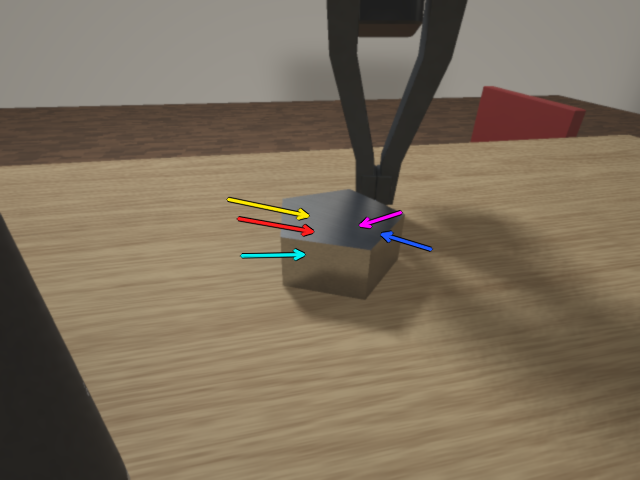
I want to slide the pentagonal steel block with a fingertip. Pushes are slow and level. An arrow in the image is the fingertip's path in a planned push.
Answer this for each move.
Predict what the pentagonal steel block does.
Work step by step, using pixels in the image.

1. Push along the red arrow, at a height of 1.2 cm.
Center of mass: (336, 238)
Path: (238, 218) to (311, 231)
Looking along the push, its line passes 0.6 cm left of the center of mass.
Pushing on the left turns it clockwise.
Answer: It slides, and turns clockwise by about 10° (seen from above).
